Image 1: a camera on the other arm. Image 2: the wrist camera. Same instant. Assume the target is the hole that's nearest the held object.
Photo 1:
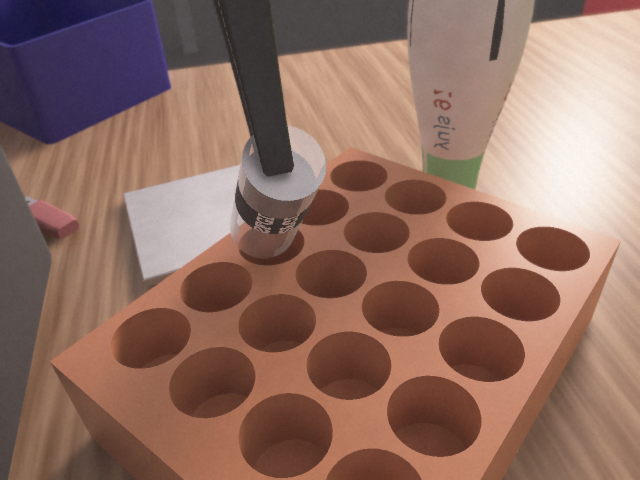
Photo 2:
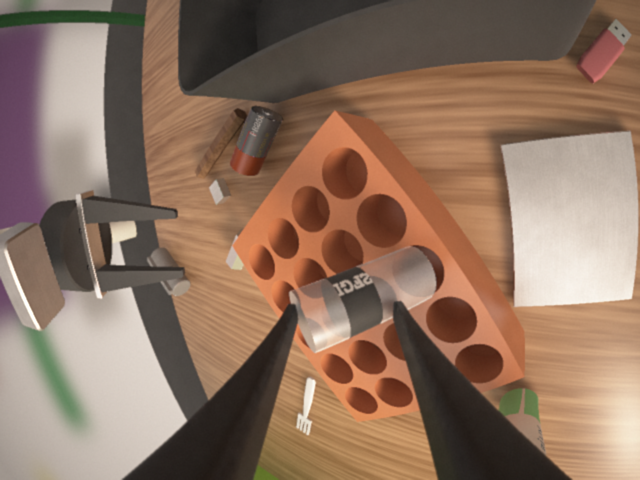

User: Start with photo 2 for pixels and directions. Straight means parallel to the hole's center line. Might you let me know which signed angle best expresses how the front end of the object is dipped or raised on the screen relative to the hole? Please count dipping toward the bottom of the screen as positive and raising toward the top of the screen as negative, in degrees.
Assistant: -11.0°

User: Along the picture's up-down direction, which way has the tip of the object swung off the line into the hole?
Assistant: Upward

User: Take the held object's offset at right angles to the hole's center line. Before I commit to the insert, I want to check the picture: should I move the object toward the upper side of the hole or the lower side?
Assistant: Move it toward the lower side in the picture.

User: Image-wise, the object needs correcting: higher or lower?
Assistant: Lower

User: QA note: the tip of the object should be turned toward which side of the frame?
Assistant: Left

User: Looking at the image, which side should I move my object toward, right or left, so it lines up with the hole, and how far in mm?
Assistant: Left, 1.8 mm

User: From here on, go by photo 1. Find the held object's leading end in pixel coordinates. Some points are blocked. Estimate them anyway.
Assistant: (262, 228)

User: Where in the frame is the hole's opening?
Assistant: (271, 243)

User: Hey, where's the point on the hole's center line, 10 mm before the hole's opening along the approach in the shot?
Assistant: (268, 222)

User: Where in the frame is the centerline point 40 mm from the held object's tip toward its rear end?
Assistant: (277, 183)

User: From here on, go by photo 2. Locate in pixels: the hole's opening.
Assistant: (417, 271)

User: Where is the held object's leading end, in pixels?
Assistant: (418, 272)

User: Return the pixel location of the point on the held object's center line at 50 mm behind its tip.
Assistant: (314, 317)

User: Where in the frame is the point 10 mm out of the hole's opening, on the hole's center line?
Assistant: (411, 280)

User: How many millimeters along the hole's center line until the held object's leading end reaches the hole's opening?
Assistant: 6.4 mm

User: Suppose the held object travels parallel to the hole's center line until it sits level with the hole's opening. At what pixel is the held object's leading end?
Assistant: (422, 267)

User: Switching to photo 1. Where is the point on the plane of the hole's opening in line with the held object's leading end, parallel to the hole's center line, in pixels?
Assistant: (264, 241)
